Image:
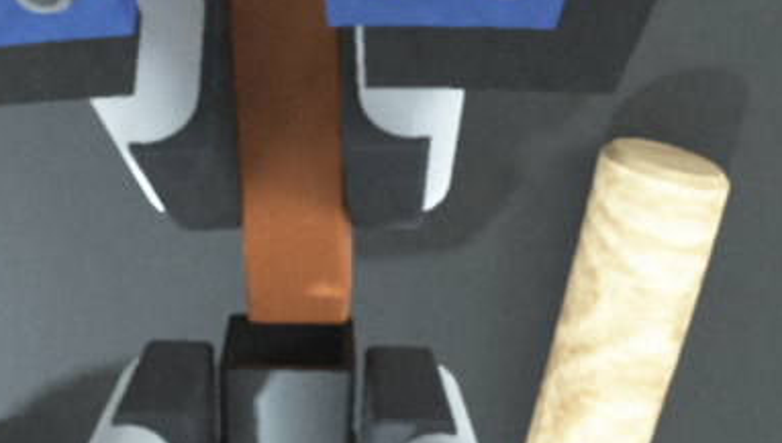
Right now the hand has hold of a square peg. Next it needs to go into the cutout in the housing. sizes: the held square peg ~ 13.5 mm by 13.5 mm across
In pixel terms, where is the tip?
[301, 304]
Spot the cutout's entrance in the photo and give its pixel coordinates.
[289, 340]
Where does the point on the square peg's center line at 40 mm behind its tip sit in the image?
[290, 22]
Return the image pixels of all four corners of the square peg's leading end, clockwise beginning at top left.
[264, 287], [346, 288], [341, 324], [252, 323]
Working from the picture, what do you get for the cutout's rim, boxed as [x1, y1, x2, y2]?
[230, 317, 344, 367]
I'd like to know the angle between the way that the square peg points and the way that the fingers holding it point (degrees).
49 degrees
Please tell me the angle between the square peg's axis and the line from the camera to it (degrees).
65 degrees
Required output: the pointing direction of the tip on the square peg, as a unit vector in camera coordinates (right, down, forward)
[0.03, 0.85, 0.52]
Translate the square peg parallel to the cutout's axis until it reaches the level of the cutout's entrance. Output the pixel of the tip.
[301, 317]
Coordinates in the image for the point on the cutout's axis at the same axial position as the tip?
[289, 327]
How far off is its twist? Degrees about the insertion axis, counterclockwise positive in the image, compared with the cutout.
-5
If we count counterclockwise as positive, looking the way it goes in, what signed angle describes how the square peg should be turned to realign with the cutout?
5°
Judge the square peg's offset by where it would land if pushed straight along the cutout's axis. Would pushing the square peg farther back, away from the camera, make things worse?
Yes
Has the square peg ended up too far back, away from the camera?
Yes
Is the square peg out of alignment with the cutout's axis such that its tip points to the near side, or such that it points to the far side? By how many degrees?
far side, 2 degrees
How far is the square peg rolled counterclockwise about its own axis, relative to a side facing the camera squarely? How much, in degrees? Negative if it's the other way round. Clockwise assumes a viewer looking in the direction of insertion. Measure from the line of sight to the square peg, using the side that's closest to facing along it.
-7
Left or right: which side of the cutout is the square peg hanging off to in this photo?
right
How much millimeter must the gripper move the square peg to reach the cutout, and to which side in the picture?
1.5 mm to the left
